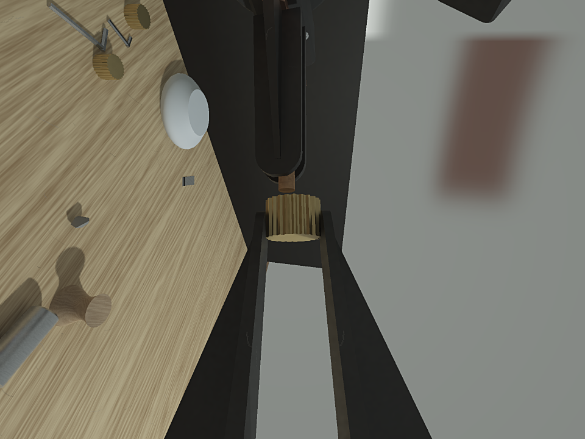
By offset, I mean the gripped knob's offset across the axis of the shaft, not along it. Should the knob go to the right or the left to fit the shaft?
It should go to the left.
